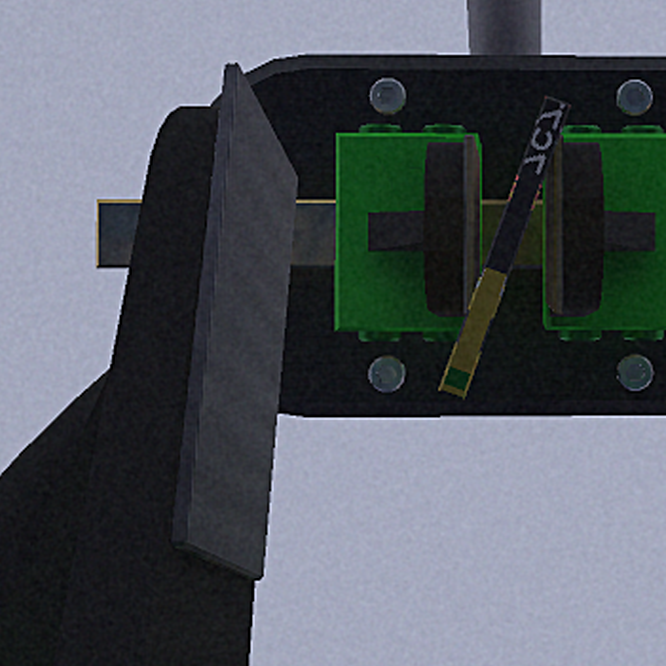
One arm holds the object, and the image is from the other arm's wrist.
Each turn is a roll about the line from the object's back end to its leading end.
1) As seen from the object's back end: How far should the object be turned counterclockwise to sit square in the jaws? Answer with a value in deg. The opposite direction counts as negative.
-20

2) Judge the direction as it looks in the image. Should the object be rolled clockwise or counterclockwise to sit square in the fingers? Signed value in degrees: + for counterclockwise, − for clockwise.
20

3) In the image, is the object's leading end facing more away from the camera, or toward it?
Toward

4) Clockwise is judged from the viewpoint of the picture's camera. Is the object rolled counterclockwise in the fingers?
No

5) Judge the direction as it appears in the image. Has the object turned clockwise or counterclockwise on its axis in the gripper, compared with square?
Clockwise
